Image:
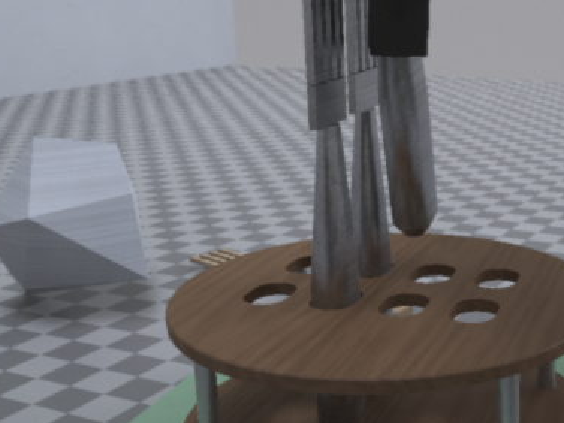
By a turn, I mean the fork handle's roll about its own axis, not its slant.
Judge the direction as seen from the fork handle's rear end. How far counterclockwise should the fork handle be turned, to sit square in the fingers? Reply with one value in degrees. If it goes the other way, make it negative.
28
